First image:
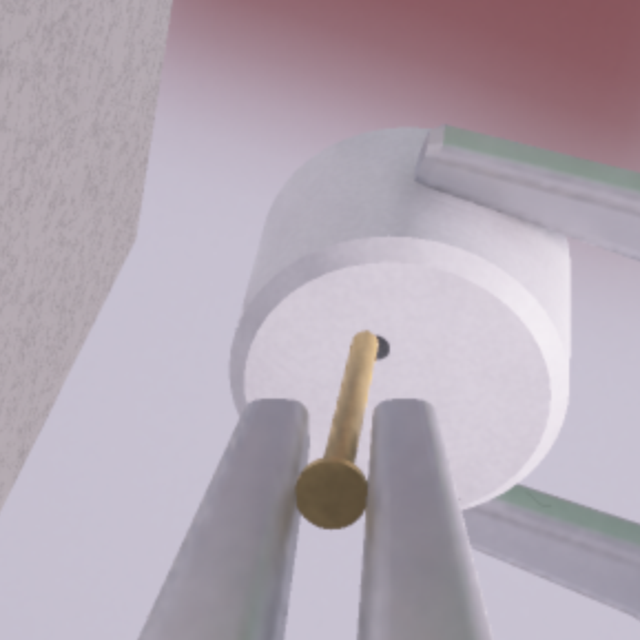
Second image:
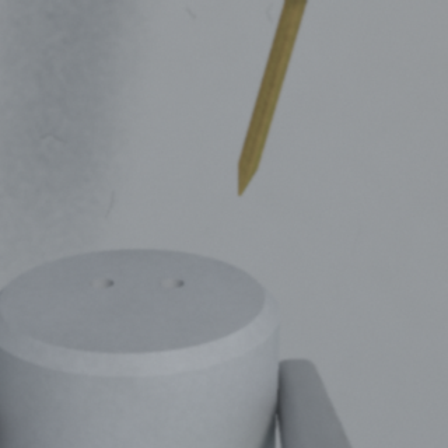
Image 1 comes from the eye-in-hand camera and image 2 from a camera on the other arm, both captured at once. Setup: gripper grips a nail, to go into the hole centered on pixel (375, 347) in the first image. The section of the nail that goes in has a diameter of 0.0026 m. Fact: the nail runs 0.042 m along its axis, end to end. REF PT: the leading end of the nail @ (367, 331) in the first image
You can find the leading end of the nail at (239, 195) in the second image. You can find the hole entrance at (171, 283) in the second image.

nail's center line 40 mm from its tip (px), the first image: (333, 484)

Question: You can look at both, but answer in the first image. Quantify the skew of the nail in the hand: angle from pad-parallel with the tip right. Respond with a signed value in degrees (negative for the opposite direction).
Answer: 2
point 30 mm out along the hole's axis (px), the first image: (347, 525)

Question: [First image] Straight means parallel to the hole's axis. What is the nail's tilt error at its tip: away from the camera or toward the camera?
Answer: The tip is off by 16° away from the camera.

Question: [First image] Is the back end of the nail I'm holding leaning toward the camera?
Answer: Yes.
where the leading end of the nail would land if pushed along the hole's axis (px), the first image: (376, 275)
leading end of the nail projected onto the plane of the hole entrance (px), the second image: (238, 275)
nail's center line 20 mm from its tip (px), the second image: (285, 36)
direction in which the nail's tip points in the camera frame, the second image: [-0.26, 0.88, 0.39]

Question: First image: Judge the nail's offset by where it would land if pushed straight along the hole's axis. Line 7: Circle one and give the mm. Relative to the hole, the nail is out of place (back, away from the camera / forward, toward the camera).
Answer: Forward, toward the camera, 9.0 mm
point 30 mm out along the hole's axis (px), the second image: (168, 44)
